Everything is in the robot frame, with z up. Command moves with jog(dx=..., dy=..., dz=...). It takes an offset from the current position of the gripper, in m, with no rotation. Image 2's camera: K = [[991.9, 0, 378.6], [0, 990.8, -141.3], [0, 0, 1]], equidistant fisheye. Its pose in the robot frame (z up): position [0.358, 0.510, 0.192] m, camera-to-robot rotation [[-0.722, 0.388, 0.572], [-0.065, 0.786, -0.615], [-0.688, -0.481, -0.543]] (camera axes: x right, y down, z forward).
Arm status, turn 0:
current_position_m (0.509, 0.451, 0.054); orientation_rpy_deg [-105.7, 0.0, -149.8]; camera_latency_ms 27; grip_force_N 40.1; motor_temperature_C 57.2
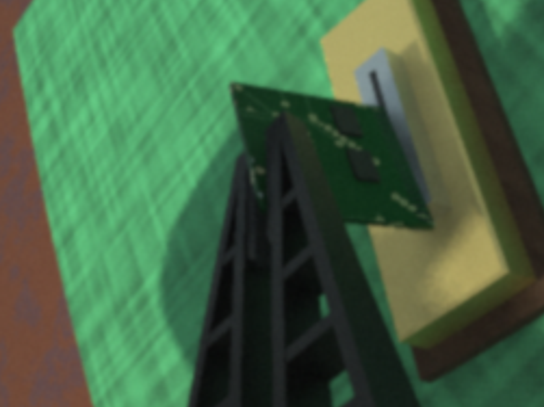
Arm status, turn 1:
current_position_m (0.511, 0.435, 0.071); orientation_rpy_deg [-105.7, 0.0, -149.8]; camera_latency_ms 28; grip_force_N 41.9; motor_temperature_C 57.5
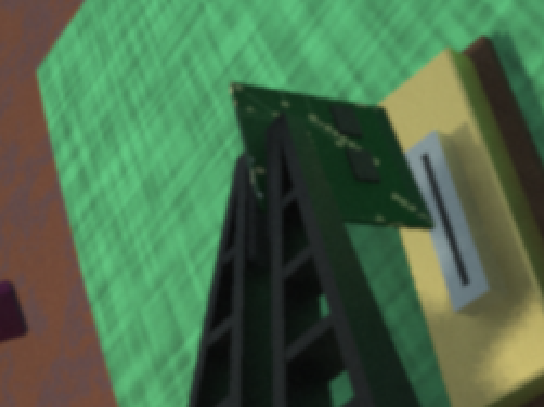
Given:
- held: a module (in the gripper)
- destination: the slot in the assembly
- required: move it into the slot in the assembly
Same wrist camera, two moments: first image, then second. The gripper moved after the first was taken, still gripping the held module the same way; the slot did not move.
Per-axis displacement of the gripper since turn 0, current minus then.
(0.002, -0.016, 0.017)
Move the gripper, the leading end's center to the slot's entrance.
jog(dx=0.005, dy=0.006, dz=-0.019)
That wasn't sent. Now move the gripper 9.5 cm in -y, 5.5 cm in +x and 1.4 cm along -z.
jog(dx=0.055, dy=-0.095, dz=-0.014)
